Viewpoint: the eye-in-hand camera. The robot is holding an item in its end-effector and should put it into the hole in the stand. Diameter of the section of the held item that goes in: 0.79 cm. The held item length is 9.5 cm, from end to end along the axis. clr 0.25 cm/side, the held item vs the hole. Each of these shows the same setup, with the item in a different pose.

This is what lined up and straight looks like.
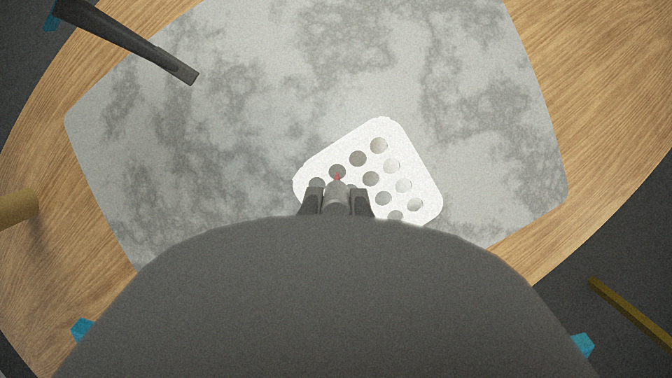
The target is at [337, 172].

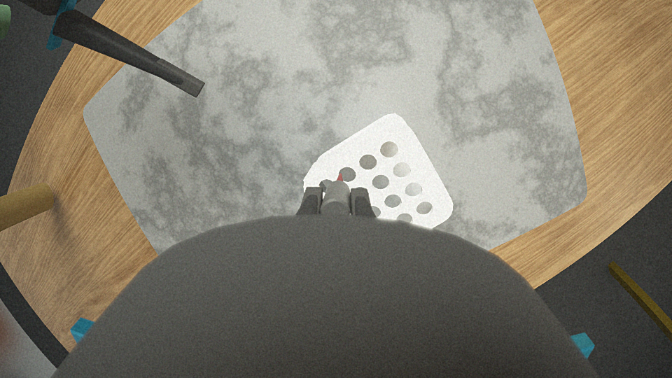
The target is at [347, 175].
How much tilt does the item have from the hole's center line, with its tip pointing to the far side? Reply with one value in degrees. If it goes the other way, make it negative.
8

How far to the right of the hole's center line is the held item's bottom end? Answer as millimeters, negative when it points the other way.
-4.8

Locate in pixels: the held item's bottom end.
[340, 174]

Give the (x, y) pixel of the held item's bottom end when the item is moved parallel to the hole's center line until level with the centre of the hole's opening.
[340, 173]

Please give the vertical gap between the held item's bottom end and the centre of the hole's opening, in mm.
2.1 mm

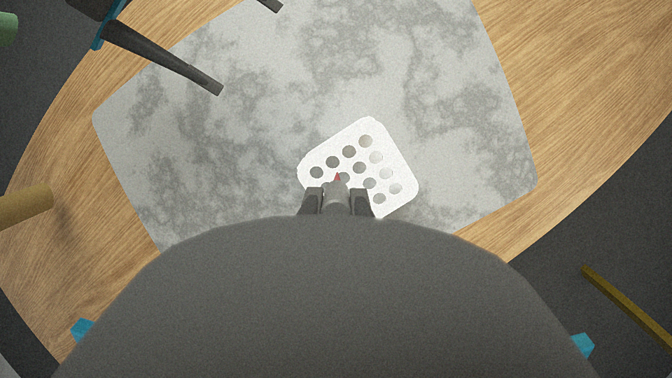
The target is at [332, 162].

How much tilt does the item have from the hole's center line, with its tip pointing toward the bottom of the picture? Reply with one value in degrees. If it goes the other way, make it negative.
2

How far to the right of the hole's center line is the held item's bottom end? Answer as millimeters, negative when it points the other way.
4.7

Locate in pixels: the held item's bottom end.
[337, 173]

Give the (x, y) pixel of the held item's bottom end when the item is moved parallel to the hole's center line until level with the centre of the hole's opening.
[337, 157]

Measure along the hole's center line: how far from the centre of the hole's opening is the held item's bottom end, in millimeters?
Hard to tell when looking along the axis: probably 51 to 81 mm. A side view would help.

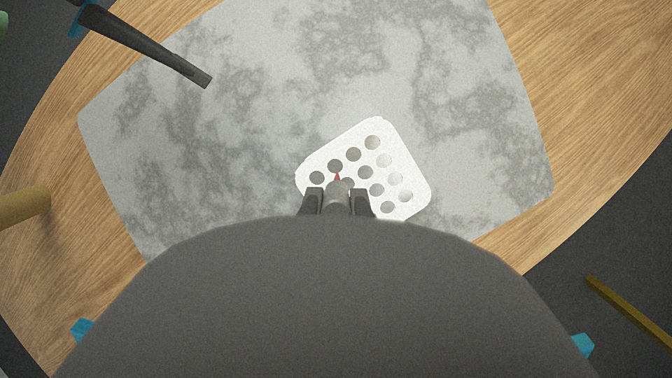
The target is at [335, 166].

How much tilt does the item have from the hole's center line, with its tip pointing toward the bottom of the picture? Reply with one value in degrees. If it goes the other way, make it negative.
0

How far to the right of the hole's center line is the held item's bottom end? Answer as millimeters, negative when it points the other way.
2.0

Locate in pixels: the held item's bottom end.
[337, 172]

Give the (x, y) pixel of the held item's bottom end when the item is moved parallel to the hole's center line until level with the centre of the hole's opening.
[337, 166]

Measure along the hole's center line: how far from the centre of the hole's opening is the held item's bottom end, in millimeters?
Hard to tell when looking along the axis: probably 20 to 46 mm. A side view would help.

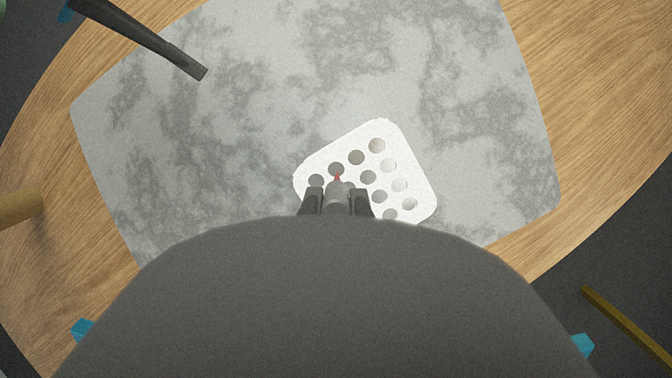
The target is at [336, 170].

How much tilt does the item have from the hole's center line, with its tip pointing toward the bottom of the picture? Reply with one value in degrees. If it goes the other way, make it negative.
0

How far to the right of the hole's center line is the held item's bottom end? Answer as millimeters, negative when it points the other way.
0.9

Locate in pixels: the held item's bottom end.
[337, 173]

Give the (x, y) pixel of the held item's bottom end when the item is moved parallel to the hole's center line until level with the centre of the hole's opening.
[337, 170]

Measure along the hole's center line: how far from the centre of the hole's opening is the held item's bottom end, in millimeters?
Hard to tell when looking along the axis: probably 4 to 29 mm. A side view would help.

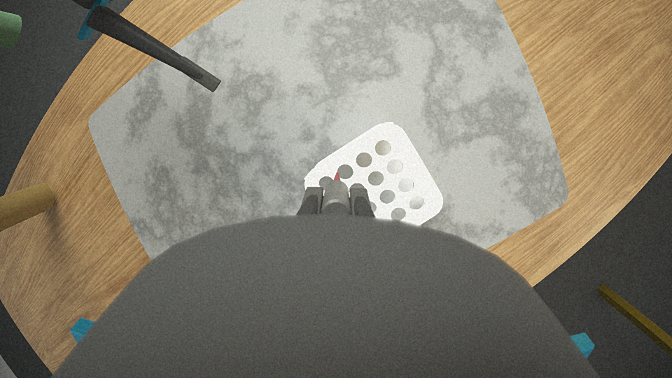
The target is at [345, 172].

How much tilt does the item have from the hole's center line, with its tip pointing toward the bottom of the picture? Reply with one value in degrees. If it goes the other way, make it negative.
-2

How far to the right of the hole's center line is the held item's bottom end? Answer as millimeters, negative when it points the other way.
-5.0

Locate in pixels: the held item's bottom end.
[337, 173]

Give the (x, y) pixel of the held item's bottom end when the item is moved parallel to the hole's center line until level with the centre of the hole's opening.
[338, 168]

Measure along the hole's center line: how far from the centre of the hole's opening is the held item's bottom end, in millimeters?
Hard to tell when looking along the axis: probably 15 to 41 mm. A side view would help.

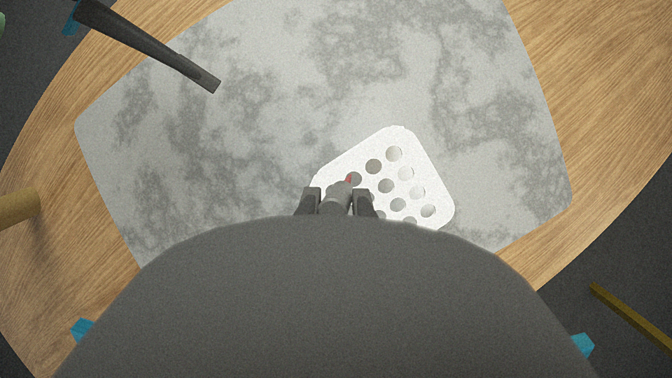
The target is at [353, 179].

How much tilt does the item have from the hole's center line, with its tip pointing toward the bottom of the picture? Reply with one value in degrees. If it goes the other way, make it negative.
0

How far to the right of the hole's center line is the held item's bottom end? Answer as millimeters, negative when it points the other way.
-2.6

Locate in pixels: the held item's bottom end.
[350, 174]

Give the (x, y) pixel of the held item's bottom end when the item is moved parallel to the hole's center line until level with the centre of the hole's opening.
[350, 173]

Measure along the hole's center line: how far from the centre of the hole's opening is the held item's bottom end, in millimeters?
Hard to tell when looking along the axis: probably 0 to 25 mm. A side view would help.

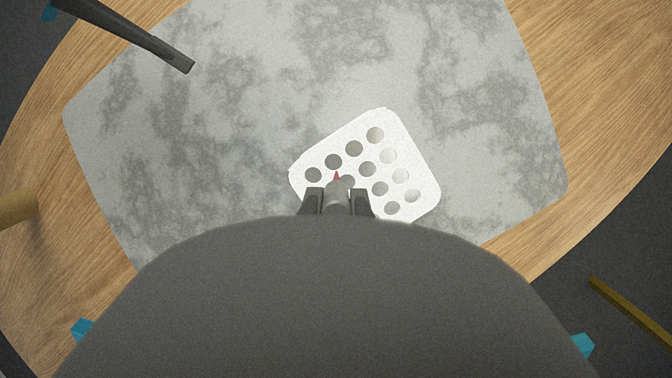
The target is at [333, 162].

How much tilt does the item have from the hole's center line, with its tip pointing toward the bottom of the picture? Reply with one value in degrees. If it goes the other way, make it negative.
-1

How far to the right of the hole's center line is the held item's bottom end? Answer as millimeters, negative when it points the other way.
2.2

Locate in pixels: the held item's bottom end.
[336, 171]

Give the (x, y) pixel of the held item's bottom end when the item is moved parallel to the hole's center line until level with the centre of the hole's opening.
[336, 171]

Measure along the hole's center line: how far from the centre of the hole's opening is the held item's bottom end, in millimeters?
Hard to tell when looking along the axis: probably 0 to 17 mm. A side view would help.
